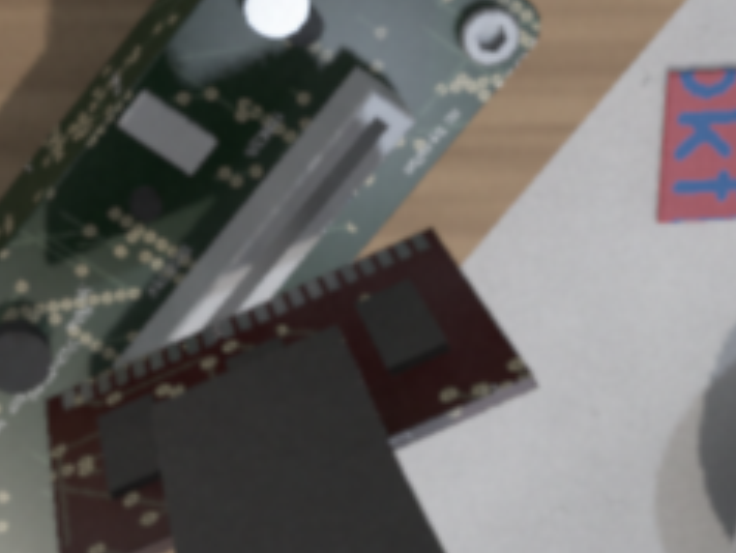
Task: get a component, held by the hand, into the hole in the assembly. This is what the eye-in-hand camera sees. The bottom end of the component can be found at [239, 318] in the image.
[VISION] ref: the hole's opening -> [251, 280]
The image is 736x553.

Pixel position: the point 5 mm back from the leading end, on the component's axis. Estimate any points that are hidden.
[247, 340]
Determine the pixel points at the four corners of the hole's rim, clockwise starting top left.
[376, 115], [390, 125], [132, 439], [118, 429]
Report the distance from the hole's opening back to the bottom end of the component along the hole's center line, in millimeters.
4.3
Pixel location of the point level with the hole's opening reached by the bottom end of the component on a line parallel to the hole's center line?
[233, 298]
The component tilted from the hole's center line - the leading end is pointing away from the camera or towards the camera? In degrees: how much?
3° away
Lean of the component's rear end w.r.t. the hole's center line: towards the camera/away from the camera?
towards
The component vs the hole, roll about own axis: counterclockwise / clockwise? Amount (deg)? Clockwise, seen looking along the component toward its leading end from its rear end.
29° clockwise
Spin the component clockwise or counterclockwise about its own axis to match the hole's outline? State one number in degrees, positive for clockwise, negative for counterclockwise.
-29
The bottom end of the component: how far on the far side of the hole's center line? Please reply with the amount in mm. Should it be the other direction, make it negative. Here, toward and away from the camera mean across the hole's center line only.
1.3
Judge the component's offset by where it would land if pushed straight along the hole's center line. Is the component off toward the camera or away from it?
away
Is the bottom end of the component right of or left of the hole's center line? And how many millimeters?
2.5 mm left
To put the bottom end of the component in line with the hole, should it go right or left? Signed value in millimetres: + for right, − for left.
2.5
